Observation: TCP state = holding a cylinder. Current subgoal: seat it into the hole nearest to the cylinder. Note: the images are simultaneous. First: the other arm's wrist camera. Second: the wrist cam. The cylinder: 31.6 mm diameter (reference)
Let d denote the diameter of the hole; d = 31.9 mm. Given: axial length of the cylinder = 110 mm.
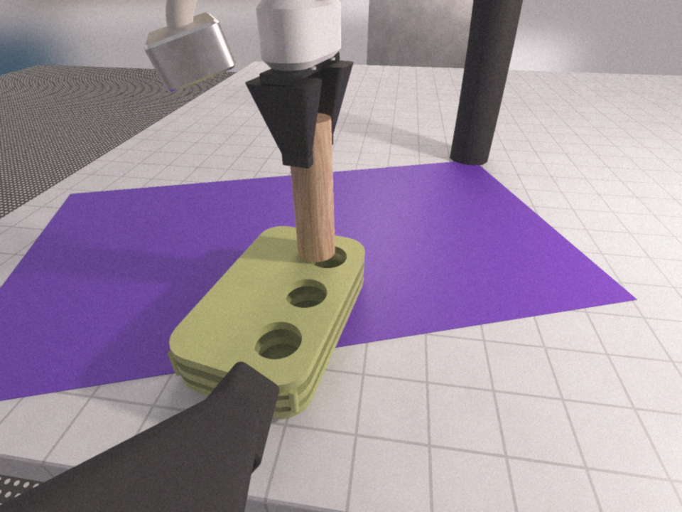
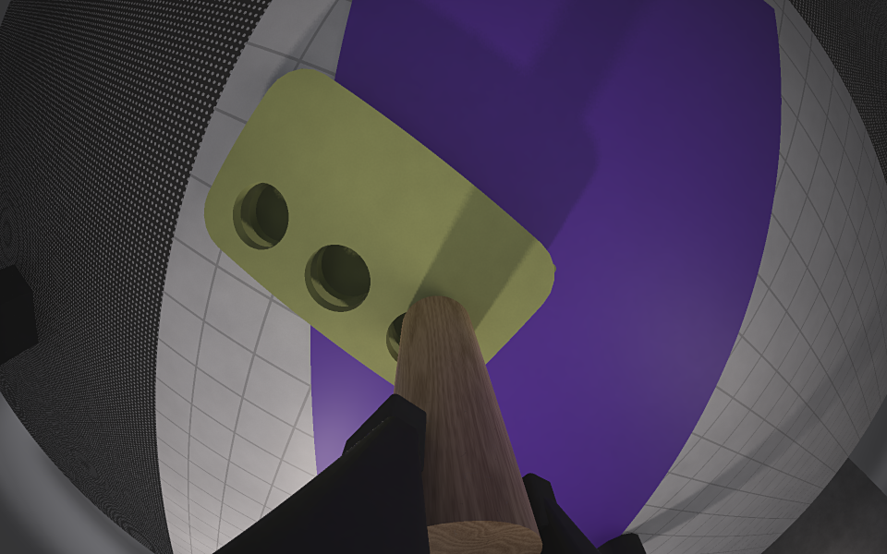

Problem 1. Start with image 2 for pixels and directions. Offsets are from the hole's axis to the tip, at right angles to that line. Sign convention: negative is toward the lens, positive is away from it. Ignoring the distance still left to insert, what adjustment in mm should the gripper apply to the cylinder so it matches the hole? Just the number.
8.5

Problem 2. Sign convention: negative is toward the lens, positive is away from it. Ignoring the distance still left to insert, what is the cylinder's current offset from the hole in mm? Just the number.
-8.5

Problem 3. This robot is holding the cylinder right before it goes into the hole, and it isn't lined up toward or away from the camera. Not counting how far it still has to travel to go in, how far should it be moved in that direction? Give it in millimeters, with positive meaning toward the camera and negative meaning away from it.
-8.5 mm

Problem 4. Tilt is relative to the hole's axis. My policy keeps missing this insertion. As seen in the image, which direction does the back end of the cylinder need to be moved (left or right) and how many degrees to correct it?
Left, 4.1 degrees

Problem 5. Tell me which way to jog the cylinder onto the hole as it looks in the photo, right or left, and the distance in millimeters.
Left, 7.0 millimeters

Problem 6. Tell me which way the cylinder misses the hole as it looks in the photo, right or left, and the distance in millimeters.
Right, 7.0 millimeters
